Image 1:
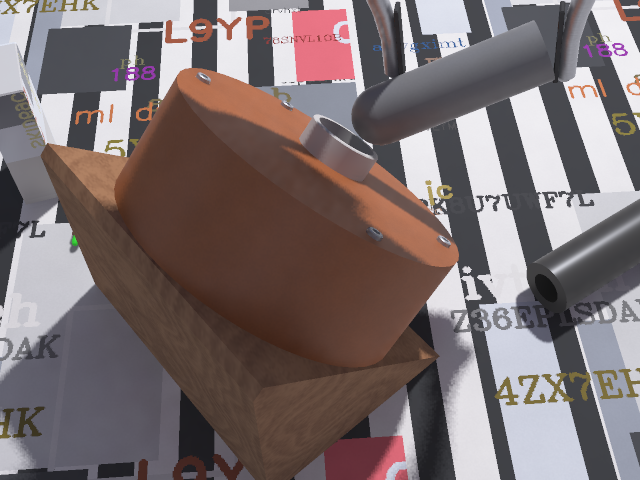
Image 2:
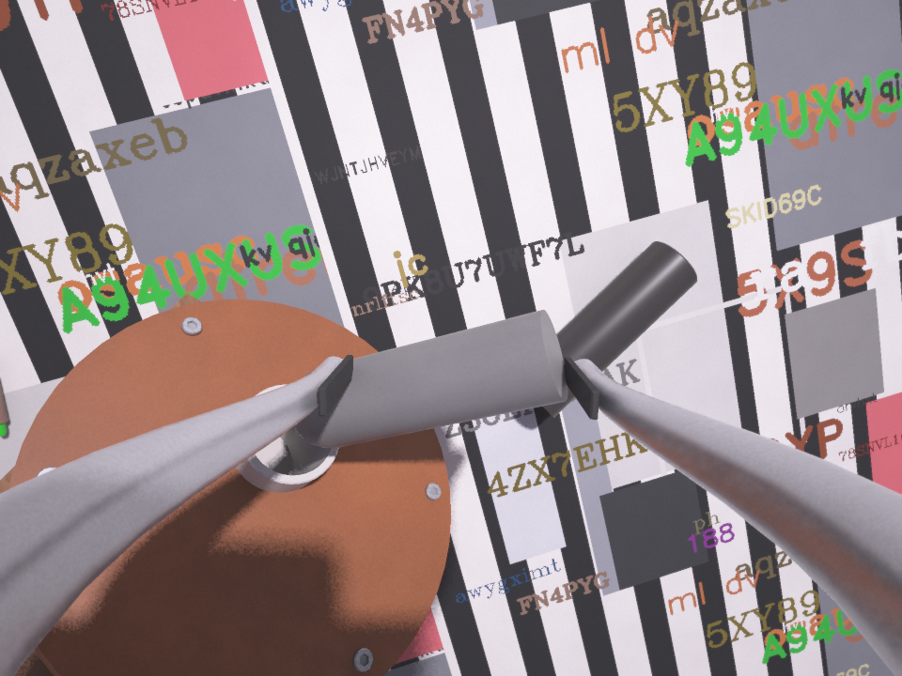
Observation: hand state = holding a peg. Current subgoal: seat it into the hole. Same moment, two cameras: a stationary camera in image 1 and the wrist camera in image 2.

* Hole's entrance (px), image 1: (346, 136)
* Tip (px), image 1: (354, 126)
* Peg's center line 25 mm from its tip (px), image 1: (414, 102)
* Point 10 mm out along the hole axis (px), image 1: (361, 114)
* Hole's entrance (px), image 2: (292, 432)
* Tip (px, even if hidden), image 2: (298, 414)
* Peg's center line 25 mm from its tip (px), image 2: (374, 396)
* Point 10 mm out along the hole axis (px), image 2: (304, 421)
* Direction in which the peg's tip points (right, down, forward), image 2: [-0.92, 0.24, 0.32]
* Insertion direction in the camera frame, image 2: [-0.54, 0.42, 0.73]
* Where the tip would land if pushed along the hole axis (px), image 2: (293, 419)
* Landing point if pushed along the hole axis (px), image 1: (348, 135)
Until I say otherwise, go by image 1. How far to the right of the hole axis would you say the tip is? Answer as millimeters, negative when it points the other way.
0.2
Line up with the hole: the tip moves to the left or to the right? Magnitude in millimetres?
0.2 mm left
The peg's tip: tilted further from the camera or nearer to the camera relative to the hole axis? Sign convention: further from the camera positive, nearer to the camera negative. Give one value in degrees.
1.4
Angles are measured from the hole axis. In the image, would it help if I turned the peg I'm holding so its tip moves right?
Yes
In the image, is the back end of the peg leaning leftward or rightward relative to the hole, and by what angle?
Rightward, 33.9°
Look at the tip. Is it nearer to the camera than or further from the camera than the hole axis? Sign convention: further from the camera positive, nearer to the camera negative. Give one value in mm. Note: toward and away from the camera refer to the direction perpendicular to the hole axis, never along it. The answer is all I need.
4.0
